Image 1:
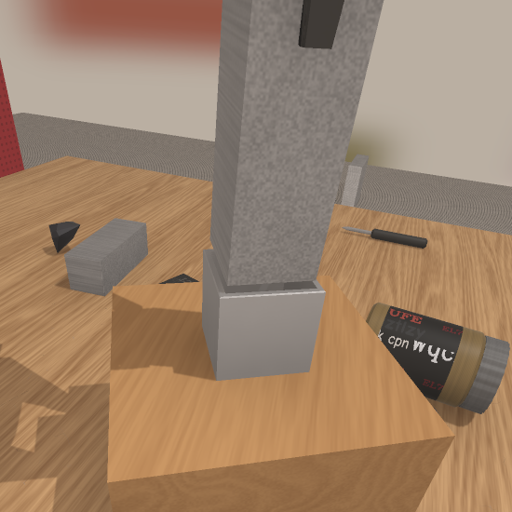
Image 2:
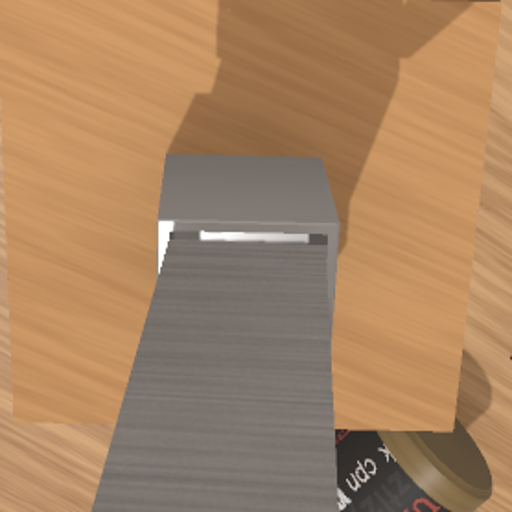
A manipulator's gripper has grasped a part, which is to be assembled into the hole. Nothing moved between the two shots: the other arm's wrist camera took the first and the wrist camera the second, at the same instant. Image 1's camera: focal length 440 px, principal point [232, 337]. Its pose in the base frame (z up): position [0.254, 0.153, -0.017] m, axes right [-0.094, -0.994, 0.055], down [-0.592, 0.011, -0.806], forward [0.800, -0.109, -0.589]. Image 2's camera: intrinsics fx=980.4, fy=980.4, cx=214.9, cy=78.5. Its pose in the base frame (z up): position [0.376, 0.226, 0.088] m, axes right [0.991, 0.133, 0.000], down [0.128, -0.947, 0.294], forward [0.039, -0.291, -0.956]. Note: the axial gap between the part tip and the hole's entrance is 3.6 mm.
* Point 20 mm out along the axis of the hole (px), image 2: [248, 358]
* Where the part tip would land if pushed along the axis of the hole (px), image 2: [245, 301]
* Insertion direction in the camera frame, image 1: [-0.06, 0.81, 0.59]
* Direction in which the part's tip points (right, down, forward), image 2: [0.08, -0.30, 0.95]
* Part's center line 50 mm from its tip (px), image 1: [281, 105]
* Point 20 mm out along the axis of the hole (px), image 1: [265, 215]
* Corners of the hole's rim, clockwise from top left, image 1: [209, 251], [289, 248], [317, 288], [225, 293]
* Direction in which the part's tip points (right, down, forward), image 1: [-0.08, 0.75, 0.65]
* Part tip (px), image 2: [246, 310]
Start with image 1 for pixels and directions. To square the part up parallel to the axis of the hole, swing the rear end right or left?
Left
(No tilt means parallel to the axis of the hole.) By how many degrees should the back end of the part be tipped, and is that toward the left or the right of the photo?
2°, toward the left.
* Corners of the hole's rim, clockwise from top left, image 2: [168, 230], [328, 234], [318, 372], [166, 369]
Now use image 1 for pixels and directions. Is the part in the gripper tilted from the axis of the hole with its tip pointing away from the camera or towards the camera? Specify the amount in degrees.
Away, 4 degrees
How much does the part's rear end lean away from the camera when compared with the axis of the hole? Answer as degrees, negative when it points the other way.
-4
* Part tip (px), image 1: [260, 259]
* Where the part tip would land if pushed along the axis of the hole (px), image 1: [259, 268]
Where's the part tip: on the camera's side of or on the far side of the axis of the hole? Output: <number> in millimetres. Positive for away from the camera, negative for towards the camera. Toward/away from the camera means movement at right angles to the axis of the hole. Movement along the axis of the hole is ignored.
-0.2
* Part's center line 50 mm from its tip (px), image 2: [228, 482]
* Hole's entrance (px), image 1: [260, 268]
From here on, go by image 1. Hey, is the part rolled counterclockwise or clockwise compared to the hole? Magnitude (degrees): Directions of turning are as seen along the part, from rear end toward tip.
Counterclockwise, 1 degree
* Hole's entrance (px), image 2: [245, 303]
